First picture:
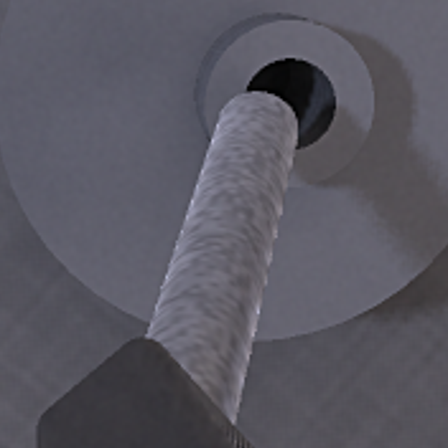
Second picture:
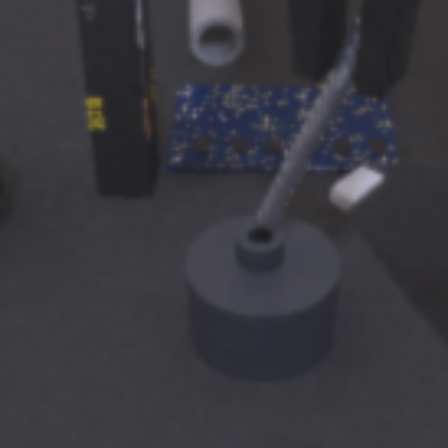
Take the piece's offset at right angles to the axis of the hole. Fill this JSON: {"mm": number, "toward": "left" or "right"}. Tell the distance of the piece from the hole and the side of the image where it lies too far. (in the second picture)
{"mm": 2, "toward": "right"}
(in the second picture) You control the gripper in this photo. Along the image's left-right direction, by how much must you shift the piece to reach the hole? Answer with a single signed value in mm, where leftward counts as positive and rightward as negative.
+2 mm
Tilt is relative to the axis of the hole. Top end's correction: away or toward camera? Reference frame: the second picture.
away
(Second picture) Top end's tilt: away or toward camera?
toward
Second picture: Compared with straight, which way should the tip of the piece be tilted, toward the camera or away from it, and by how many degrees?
Toward the camera, 8°
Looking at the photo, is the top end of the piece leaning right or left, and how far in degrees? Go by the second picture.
Right, 20°
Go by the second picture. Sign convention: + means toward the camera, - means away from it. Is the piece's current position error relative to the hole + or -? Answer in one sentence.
The error is +.
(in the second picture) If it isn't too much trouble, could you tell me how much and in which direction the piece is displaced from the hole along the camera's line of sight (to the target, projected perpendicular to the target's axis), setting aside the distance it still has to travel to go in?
3 mm toward the camera
